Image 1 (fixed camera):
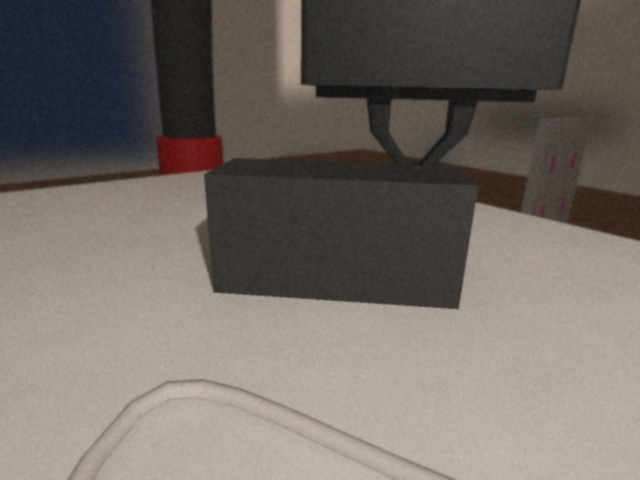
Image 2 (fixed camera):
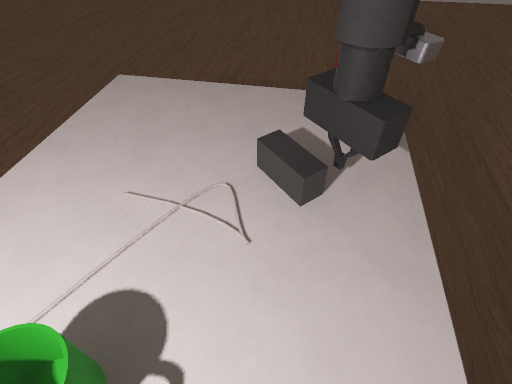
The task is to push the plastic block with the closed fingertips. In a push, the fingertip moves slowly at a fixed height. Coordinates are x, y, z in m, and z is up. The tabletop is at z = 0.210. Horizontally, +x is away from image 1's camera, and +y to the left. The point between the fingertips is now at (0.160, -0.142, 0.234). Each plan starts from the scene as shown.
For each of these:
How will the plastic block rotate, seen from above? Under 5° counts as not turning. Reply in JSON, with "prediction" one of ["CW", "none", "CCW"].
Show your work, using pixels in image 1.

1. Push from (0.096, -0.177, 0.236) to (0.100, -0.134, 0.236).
Center of mass: (337, 227)
Path: (520, 236) to (420, 231)
The line of the push goes through the center of mass.
That leaves almost no lever to turn it.
Answer: {"prediction": "none"}

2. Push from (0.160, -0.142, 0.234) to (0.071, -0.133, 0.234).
Center of mass: (337, 227)
Path: (410, 202) to (434, 264)
Looking along the push, its line passes 0.039 m left of the center of mass.
Pushing on the left turns it clockwise.
Answer: {"prediction": "CW"}
